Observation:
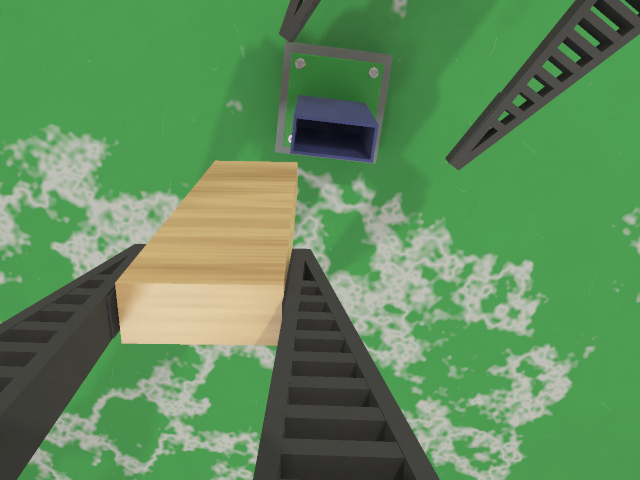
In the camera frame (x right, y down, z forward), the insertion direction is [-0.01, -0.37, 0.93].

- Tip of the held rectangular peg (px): [256, 177]
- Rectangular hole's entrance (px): [334, 139]
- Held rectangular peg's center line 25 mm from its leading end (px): [251, 192]
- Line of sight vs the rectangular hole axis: 12°
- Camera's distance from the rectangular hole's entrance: 26.5 cm
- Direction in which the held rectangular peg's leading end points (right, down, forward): [-0.02, -0.33, 0.94]
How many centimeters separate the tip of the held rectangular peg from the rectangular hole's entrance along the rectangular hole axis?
Can't tell exactly when looking along the axis: probably 0.00 to 2.20 cm. A look from the side would settle it.
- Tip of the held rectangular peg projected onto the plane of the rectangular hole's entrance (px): [260, 168]
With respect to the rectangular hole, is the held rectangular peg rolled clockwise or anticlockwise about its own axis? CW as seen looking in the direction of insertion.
Anticlockwise
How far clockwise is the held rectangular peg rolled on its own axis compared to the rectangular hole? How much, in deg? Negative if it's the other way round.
-5
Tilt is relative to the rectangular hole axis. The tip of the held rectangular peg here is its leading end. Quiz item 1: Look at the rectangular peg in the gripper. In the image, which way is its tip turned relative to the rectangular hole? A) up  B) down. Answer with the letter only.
B
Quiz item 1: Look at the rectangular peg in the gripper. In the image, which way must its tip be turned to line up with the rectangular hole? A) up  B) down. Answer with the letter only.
A
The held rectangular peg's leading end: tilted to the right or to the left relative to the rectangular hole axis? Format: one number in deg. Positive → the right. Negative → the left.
0
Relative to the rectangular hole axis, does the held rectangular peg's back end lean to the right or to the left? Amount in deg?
0°
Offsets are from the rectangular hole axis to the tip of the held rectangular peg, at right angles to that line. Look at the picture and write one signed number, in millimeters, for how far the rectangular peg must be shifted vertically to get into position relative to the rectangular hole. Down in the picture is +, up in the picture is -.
-13.9 mm
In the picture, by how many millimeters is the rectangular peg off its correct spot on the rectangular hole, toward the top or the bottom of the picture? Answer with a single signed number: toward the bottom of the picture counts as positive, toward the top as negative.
+13.9 mm
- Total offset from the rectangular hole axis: 3.79 cm
